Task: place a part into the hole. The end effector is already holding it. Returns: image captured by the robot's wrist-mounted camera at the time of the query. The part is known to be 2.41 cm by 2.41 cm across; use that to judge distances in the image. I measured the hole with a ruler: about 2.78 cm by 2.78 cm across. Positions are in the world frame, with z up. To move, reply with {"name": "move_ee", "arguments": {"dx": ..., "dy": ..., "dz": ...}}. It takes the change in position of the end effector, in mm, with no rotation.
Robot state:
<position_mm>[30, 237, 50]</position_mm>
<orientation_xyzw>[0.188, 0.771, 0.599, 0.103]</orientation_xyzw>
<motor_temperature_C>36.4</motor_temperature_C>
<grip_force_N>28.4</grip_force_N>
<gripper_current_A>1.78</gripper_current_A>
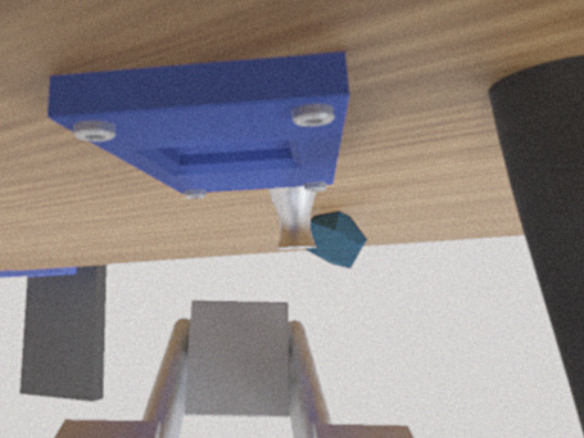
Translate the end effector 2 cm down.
{"name": "move_ee", "arguments": {"dx": 0, "dy": 0, "dz": -20}}
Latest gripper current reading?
1.78 A
